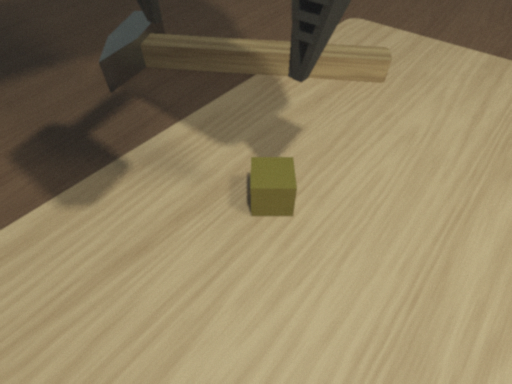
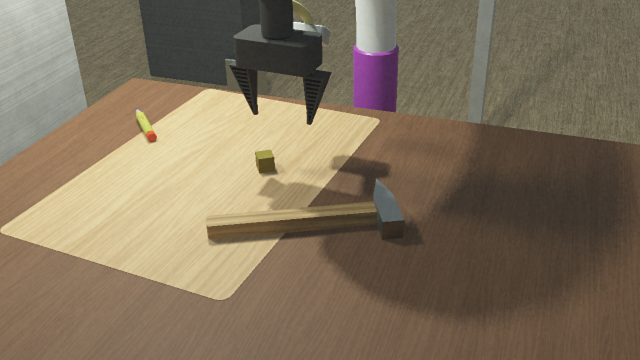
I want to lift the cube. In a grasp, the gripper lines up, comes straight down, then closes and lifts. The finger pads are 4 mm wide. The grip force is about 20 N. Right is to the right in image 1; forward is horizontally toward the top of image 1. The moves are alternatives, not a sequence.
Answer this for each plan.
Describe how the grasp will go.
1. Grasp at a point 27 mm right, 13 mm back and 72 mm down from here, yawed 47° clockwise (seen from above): It's held firmly, and lifts cleanly.
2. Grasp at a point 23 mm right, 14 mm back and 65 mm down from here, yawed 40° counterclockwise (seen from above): It's held firmly, and lifts cleanly.
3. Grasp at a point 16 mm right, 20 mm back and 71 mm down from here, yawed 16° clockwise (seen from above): It slips out as the fingers close.
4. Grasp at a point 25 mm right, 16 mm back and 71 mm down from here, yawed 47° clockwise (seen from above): It's held firmly, and lifts cleanly.
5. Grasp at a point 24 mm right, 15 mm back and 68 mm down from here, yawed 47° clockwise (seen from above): It's held firmly, and lifts cleanly.
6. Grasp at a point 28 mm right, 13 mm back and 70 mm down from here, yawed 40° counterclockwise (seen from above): It's held firmly, and lifts cleanly.
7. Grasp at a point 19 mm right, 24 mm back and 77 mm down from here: It slips out as the fingers close.
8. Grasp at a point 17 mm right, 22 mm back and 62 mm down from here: It slips out as the fingers close.
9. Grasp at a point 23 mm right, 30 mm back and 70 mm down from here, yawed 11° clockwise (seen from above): It slips out as the fingers close.
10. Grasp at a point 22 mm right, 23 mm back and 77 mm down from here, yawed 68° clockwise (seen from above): It's held firmly, and lifts cleanly.
